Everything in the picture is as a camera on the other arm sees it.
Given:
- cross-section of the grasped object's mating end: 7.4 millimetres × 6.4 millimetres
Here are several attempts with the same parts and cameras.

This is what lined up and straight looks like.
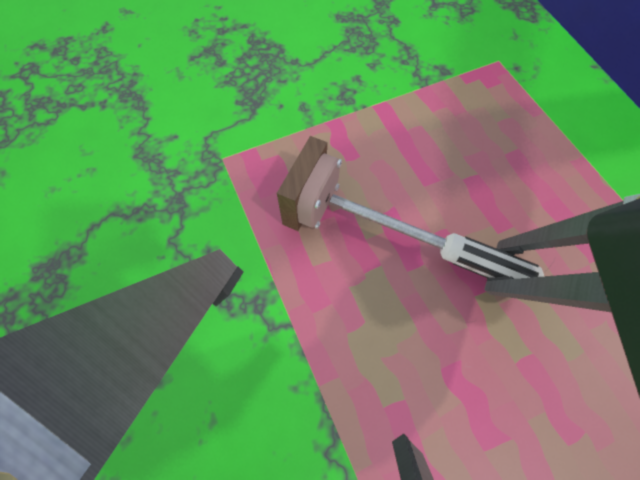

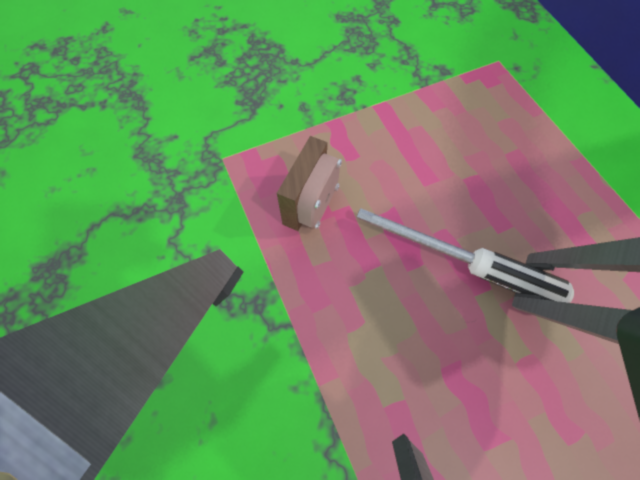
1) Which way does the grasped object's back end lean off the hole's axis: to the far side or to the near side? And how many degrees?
0.0 degrees
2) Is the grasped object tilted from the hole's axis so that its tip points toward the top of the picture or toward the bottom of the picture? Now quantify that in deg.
0.0 degrees
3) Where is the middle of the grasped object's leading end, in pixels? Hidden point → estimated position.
[358, 213]
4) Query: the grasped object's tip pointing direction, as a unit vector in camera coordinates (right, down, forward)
[-0.91, -0.38, 0.16]

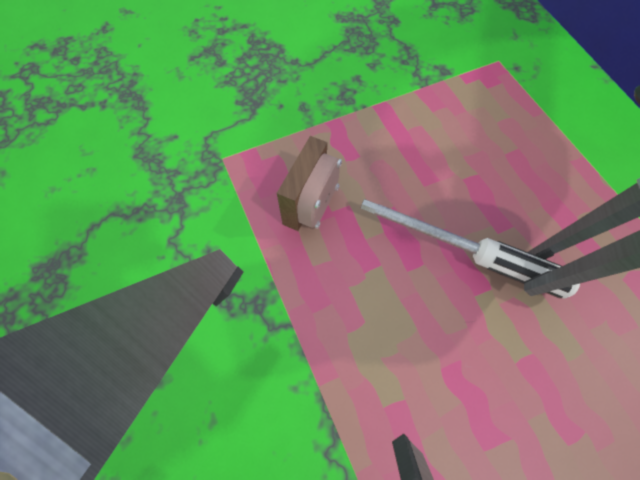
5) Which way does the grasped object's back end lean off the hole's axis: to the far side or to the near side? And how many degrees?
0.0 degrees
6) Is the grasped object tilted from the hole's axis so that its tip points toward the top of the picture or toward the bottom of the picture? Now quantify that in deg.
0.0 degrees
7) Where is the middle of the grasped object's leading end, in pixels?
[362, 203]
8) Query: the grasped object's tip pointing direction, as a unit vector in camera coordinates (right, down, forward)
[-0.91, -0.38, 0.16]

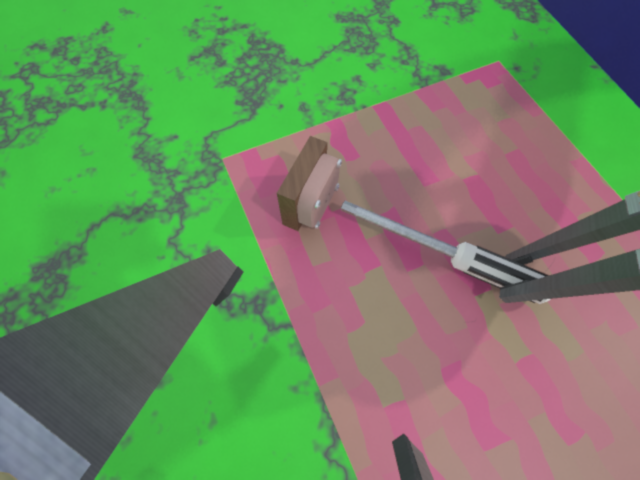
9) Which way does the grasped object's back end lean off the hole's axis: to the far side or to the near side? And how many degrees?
0.6 degrees to the near side
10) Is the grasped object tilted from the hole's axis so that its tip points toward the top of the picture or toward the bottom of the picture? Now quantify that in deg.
1.0 degrees up
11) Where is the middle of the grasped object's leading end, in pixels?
[342, 205]
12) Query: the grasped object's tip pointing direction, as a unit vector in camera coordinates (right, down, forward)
[-0.90, -0.40, 0.17]

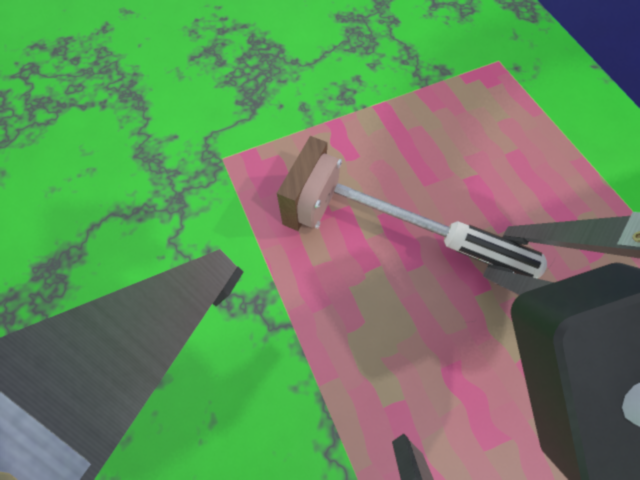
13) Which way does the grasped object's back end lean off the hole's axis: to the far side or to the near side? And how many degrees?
0.0 degrees
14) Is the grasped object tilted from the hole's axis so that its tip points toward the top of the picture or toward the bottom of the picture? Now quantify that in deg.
0.0 degrees
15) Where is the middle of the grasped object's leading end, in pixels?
[335, 188]
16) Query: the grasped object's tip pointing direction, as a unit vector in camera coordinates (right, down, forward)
[-0.91, -0.38, 0.16]

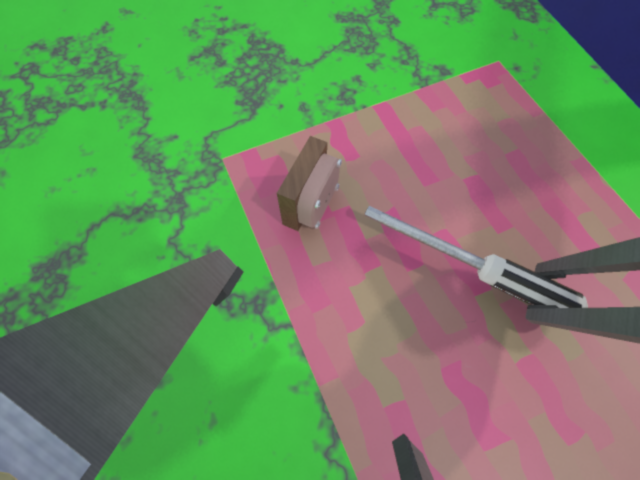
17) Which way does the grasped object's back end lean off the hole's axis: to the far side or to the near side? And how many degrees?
1.6 degrees to the near side
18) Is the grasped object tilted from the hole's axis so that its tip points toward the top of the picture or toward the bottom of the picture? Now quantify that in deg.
3.4 degrees up
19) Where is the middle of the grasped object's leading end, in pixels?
[366, 210]
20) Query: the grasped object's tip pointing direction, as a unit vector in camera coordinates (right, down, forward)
[-0.88, -0.44, 0.18]

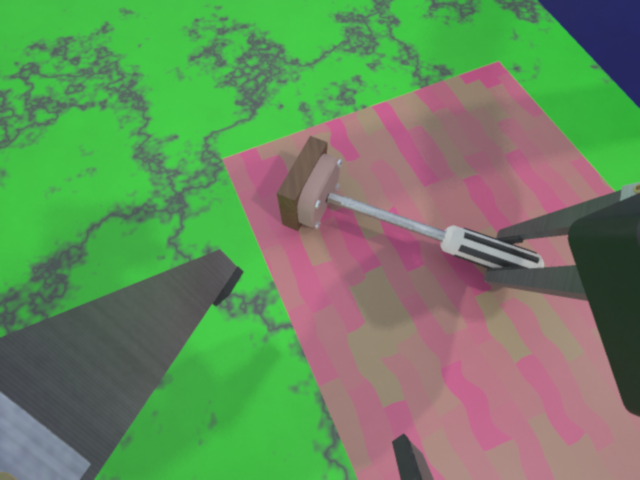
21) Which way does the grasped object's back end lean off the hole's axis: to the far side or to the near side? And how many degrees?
1.6 degrees to the far side
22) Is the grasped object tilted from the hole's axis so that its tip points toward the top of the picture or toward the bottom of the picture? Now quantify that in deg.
2.5 degrees down
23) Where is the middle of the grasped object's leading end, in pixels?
[328, 196]
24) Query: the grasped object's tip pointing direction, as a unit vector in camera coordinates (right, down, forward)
[-0.93, -0.34, 0.14]

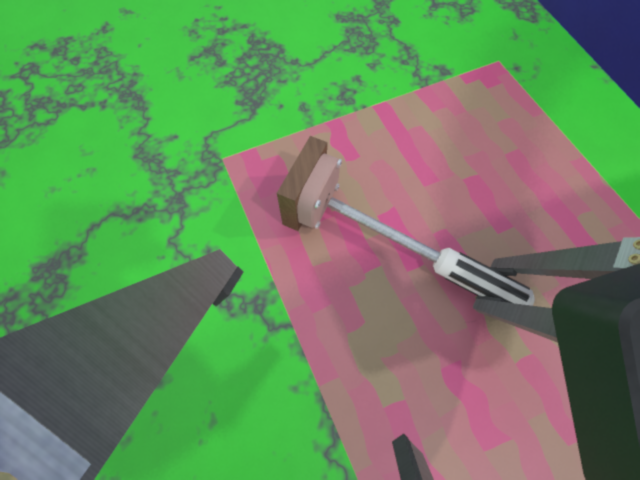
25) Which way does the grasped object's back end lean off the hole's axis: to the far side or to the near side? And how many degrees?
0.7 degrees to the near side
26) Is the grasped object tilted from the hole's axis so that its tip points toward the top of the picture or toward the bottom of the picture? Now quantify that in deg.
5.4 degrees up
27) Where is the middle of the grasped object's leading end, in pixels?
[329, 201]
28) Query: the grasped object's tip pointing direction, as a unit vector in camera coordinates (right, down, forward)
[-0.87, -0.47, 0.16]
